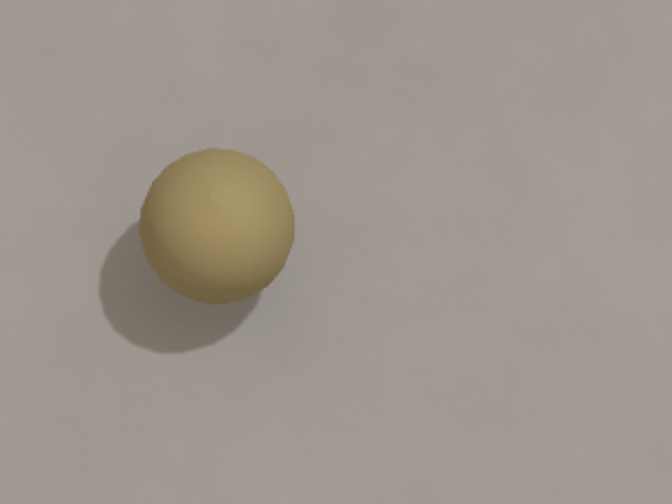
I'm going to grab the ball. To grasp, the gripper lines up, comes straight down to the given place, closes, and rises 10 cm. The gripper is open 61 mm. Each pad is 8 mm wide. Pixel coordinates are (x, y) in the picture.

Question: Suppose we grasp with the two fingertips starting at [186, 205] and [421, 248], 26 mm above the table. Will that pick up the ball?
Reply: No
